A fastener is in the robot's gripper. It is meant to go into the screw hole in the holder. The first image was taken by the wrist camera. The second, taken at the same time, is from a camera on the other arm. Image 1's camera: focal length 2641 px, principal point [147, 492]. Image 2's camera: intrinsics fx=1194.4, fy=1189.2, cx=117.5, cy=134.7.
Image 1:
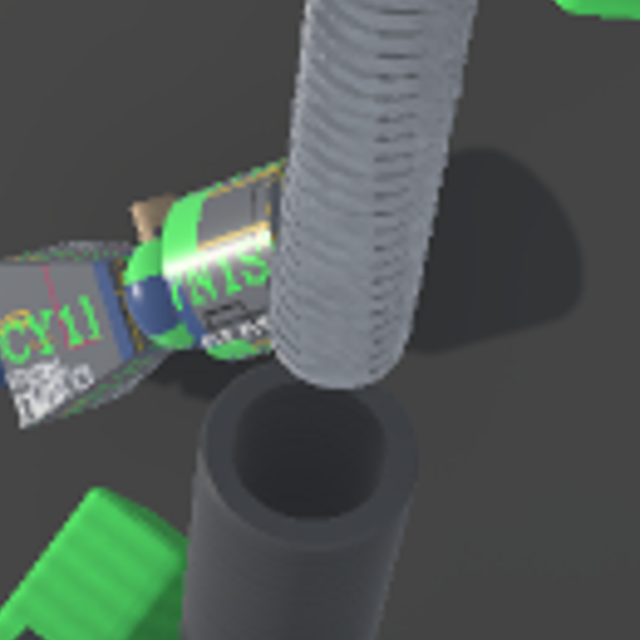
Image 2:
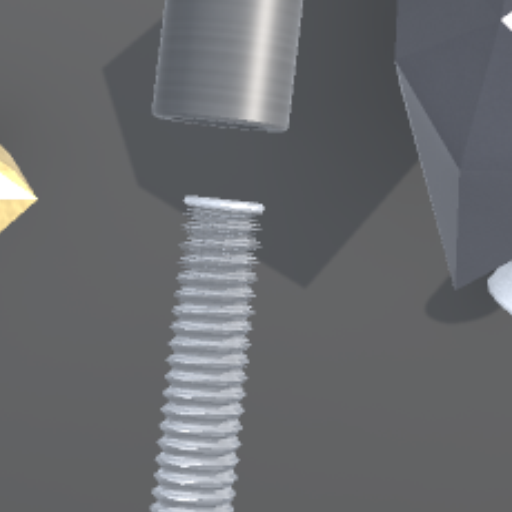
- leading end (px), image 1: [337, 331]
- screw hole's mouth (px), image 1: [309, 449]
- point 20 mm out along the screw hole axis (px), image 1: [336, 301]
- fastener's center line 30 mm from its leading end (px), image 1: [380, 66]
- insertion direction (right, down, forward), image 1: [-0.03, 0.47, 0.88]
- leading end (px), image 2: [224, 199]
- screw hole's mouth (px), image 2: [219, 123]
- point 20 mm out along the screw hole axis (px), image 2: [199, 294]
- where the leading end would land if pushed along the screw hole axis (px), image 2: [233, 127]
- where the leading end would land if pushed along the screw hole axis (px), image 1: [325, 395]
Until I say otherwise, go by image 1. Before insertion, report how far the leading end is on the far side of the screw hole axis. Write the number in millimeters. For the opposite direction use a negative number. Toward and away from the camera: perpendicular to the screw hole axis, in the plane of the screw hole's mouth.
4.7
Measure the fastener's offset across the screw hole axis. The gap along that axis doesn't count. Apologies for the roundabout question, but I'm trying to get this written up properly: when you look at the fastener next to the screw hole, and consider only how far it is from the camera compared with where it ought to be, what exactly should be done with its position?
Move it closer to the camera
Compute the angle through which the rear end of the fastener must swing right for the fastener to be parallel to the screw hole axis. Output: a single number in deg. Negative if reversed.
1
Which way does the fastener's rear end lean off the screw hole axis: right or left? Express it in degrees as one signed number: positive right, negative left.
-1
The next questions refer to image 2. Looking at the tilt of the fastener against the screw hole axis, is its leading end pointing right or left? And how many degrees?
left, 1°
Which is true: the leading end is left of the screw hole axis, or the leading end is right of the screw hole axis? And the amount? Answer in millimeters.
right, 1.6 mm
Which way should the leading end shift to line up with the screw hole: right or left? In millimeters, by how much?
left, 1.6 mm
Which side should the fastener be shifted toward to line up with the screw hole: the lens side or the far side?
the lens side
